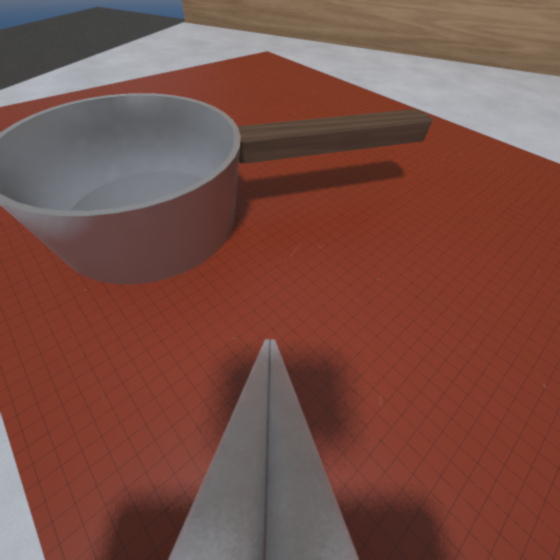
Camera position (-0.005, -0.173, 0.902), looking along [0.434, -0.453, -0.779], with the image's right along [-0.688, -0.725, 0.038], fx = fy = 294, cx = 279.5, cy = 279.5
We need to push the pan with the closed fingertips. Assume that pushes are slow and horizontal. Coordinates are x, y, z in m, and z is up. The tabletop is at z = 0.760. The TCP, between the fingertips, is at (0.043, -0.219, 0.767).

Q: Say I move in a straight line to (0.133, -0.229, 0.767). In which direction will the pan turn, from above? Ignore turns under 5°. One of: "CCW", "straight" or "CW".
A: straight

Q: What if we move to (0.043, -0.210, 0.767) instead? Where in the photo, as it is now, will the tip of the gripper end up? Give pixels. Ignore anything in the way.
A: (254, 357)
